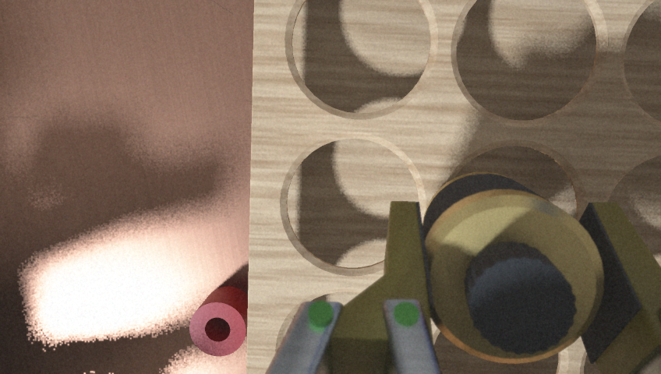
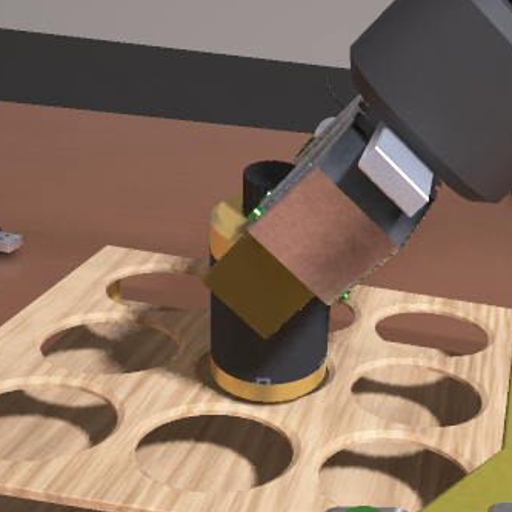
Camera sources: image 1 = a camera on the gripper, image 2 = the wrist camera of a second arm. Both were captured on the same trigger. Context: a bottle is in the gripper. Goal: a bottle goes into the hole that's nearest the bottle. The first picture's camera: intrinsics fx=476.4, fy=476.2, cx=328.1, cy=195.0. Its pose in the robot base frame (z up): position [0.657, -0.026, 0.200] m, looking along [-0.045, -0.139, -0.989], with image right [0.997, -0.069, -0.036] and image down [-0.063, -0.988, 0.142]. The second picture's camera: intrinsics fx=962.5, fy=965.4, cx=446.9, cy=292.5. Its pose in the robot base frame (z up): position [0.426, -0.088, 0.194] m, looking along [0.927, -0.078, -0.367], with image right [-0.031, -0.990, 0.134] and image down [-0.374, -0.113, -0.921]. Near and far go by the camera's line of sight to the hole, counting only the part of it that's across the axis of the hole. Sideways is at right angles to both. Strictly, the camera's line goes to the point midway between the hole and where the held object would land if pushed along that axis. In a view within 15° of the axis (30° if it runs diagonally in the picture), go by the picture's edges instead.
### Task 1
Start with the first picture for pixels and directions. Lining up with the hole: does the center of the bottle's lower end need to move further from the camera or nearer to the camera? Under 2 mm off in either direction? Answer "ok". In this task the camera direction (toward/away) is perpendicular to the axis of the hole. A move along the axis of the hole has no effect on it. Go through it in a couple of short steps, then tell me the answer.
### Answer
The first picture: leading end at [480, 227], hole at [512, 213]
The second picture: leading end at [268, 371], hole at [263, 365]
Let g be the gap along the axis, d the offset away from the first picture's camera, and s the offset downward in the first picture
s ≈ 8.8 mm
In the first picture it looks -6.0 mm out along the axis: 0.37 g + 0.93 d - 0.07 s = -6.0
In the second picture it looks -1.7 mm out along the axis: 0.89 g + 0.34 d - 0.3 s = -1.7
Solving: g = 3.9 mm, d = -7.3 mm
=> Further
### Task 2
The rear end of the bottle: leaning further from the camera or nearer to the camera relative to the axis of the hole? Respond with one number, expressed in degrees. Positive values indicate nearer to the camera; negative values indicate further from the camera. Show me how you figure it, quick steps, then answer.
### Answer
Leading end at [480, 227]
50 mm back along its center line: [505, 276]
If it were straight, that would be at [548, 278]
The difference has a component of 34.2 px nearer to the camera
At about 4.75 px/mm, that's 34.2 / 4.75 = 7.2 mm
Its rear end leans asin(7.2 / 50) = 8° that way, so its leading end points further from the camera
=> 8
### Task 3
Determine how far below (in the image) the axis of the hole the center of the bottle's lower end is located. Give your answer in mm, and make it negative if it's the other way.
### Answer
8.8
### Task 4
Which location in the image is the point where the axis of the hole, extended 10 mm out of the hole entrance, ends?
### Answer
[523, 219]
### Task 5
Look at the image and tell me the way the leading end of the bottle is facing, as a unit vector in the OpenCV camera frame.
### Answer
[0.20, -0.14, 0.97]
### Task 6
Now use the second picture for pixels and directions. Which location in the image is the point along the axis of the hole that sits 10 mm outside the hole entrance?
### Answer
[265, 337]
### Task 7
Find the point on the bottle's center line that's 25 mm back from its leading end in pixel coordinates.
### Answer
[271, 303]
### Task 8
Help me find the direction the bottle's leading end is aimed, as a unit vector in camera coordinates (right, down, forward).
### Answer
[-0.12, 0.85, 0.52]
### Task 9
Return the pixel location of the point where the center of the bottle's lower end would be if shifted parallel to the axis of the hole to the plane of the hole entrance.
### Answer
[267, 382]
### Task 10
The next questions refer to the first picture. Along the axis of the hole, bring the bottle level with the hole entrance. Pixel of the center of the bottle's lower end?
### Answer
[476, 225]
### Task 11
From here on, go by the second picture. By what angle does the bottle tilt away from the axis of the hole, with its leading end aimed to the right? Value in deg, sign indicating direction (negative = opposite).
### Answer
2
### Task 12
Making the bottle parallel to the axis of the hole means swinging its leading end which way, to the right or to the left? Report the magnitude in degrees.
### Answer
2 degrees left
